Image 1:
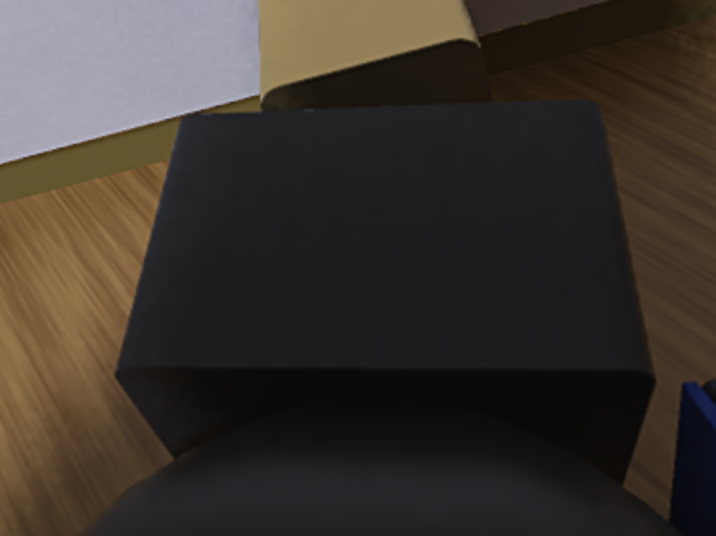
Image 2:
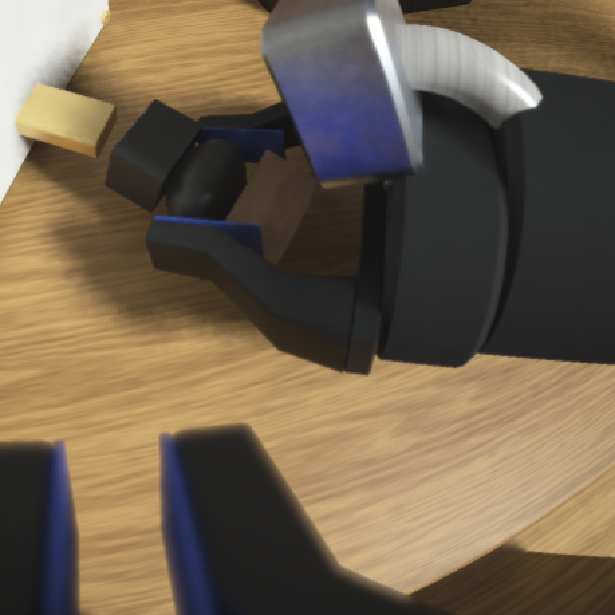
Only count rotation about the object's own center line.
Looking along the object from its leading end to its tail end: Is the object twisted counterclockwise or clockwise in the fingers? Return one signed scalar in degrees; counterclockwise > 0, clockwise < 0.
-7
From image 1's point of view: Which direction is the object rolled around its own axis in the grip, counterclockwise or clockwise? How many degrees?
Counterclockwise, 7 degrees
